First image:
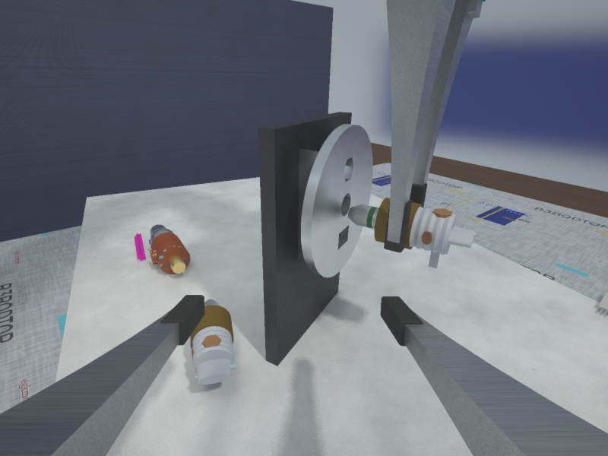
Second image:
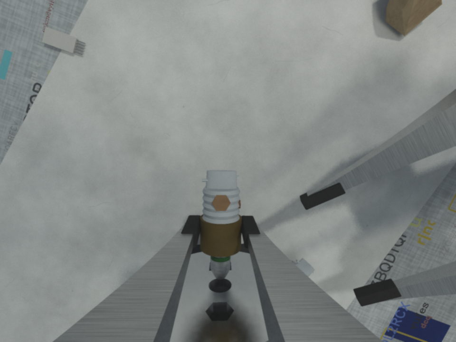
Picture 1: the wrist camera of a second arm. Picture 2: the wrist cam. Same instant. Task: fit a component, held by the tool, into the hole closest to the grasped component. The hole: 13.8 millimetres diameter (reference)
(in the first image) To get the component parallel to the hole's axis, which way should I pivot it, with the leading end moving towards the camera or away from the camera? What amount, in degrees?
towards, 2°
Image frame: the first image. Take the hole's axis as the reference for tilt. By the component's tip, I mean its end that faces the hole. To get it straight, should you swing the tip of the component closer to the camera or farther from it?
closer
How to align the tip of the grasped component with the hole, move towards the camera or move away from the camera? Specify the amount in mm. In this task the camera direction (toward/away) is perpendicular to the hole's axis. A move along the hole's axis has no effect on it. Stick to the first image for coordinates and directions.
towards, 1.4 mm
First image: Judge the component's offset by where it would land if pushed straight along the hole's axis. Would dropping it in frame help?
No
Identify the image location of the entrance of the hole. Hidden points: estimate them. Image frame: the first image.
(346, 204)
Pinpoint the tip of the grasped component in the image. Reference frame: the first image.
(350, 212)
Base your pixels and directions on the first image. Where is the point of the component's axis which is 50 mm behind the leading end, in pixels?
(441, 232)
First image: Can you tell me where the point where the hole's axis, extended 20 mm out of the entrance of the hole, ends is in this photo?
(379, 211)
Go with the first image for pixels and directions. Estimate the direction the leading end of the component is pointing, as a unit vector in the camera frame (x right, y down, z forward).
[-0.86, -0.22, 0.46]
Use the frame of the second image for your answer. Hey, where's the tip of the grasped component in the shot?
(220, 276)
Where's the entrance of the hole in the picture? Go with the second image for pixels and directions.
(220, 285)
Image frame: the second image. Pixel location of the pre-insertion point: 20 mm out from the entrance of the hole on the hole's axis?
(219, 253)
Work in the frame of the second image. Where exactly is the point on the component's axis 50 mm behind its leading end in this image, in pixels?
(221, 196)
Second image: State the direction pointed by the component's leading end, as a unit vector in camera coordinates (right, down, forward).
[-0.02, 0.99, 0.13]
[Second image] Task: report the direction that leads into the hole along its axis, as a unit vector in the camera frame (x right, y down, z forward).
[0.01, 0.99, 0.12]
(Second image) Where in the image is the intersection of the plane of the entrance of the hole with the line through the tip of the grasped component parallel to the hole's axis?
(220, 280)
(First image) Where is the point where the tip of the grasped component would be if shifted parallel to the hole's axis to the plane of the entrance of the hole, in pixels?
(345, 211)
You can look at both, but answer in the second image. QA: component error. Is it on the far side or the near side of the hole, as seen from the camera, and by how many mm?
Far side, 4.2 mm
